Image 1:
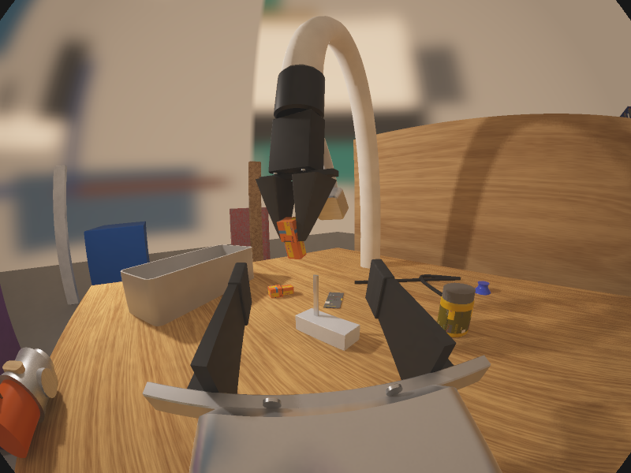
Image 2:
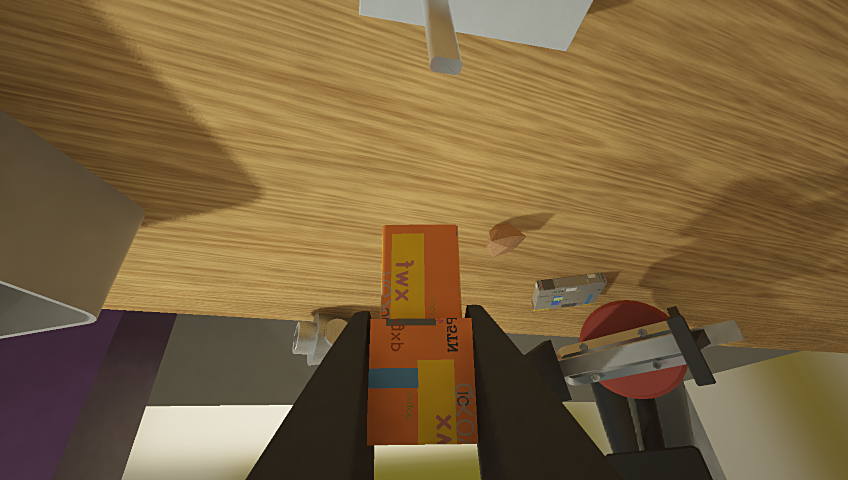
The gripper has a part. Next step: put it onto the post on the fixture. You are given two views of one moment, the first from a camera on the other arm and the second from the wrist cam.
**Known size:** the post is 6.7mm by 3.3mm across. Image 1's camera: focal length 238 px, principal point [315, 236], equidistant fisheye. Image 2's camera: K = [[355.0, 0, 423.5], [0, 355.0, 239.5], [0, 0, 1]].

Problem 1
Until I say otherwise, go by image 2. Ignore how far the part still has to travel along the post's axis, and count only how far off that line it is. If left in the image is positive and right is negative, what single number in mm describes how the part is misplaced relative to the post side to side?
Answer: +9.5 mm
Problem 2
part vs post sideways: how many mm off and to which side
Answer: 9.5 mm, left
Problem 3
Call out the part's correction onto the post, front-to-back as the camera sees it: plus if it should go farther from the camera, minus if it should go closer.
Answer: -23.1 mm
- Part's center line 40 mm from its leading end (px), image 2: [422, 435]
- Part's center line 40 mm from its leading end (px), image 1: [288, 219]
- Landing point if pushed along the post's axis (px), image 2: [414, 154]
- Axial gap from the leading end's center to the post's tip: 25.3 mm
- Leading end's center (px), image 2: [420, 234]
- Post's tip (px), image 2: [446, 65]
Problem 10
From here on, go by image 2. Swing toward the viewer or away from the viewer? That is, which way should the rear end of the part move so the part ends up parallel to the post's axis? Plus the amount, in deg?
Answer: Toward, 15°
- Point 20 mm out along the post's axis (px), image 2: [457, 129]
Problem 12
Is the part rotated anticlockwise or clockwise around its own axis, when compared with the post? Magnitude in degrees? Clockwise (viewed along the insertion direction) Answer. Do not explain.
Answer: Anticlockwise, 12°
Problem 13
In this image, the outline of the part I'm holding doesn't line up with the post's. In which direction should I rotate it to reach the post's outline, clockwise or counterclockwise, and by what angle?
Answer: Clockwise, 12°.
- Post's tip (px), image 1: [315, 275]
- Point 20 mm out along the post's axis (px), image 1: [315, 257]
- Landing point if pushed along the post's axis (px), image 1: [298, 280]
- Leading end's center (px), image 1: [297, 256]
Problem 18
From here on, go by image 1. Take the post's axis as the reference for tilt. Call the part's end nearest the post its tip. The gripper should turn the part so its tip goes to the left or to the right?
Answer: So the tip goes to the left.
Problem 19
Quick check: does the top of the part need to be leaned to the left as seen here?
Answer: No.
